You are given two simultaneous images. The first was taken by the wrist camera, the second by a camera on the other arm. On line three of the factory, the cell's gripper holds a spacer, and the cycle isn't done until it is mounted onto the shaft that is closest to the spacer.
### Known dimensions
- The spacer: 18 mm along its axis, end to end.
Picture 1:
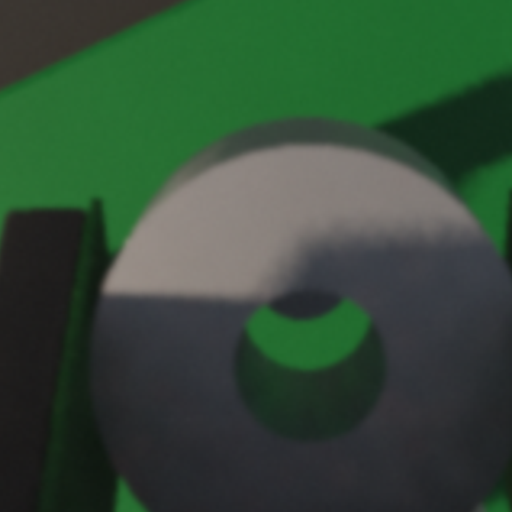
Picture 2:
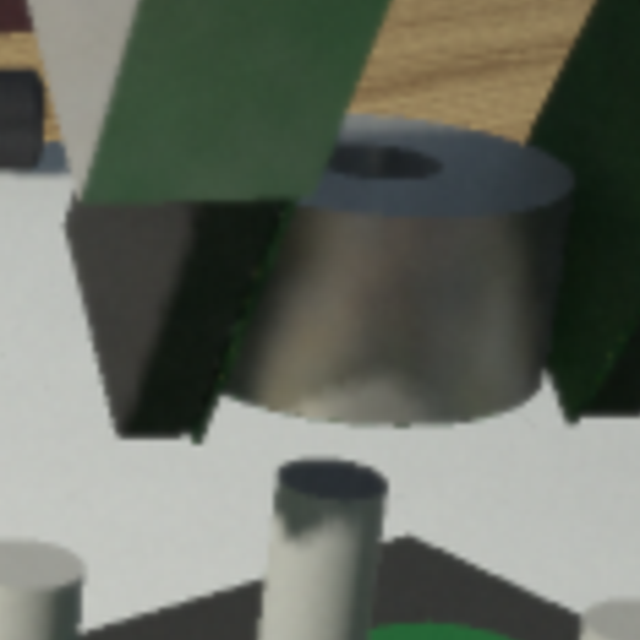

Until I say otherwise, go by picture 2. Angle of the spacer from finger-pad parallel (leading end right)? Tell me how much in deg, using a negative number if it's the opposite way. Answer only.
-0.5
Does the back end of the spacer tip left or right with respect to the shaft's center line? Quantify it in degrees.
Right, 0.2 deg
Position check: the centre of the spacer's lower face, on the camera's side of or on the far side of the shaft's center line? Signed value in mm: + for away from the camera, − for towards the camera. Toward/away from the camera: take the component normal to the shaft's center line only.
-0.2
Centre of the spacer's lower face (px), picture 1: (307, 304)
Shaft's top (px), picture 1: (302, 269)
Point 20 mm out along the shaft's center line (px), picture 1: (303, 328)
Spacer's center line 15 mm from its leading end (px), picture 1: (309, 356)
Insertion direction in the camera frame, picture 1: [0.00, -0.04, 1.00]
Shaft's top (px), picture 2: (332, 478)
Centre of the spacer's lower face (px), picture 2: (351, 360)
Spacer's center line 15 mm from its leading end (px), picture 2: (372, 191)
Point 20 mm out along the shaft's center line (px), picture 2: (357, 261)
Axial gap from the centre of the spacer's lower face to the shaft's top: 11.2 mm
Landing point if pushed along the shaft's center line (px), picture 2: (337, 480)
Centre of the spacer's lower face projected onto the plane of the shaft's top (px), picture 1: (305, 273)
